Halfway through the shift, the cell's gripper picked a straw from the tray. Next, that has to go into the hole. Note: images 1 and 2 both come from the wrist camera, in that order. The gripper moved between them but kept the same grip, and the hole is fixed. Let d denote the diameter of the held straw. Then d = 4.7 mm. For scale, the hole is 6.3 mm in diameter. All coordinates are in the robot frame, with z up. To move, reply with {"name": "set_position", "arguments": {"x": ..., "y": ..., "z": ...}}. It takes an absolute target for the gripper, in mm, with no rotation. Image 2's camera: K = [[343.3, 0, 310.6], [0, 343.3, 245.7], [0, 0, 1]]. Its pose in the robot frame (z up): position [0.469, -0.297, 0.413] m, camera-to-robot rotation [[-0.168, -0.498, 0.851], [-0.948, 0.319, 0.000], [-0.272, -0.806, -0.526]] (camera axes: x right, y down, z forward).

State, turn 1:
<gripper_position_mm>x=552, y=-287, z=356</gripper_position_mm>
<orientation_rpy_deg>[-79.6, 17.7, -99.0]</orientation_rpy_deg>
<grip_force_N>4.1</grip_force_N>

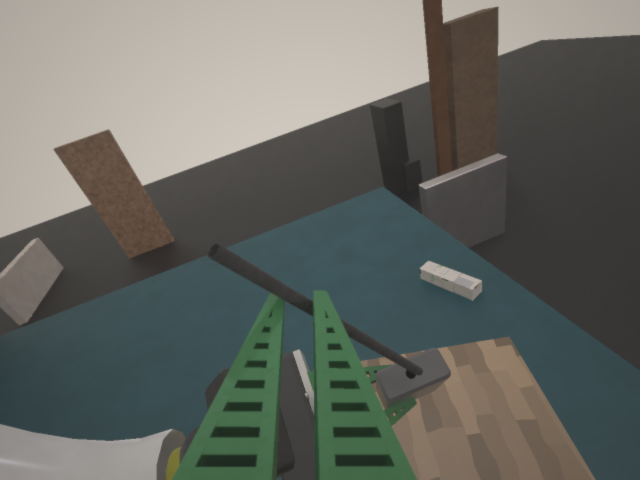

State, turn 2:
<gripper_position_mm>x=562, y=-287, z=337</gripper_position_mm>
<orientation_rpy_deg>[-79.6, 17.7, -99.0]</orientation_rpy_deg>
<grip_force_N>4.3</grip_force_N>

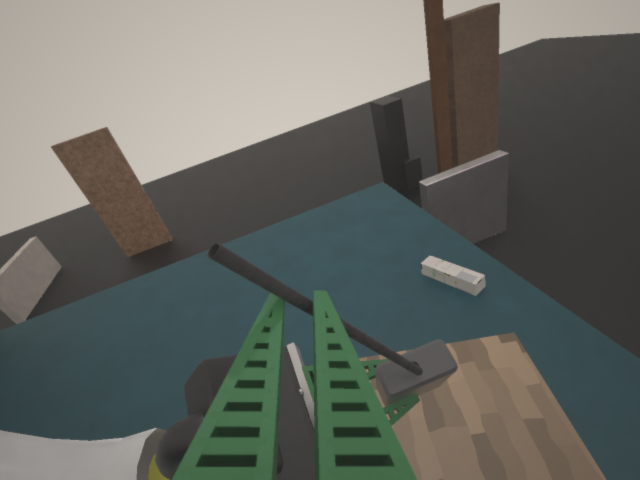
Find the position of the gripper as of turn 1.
x=552, y=-287, z=356
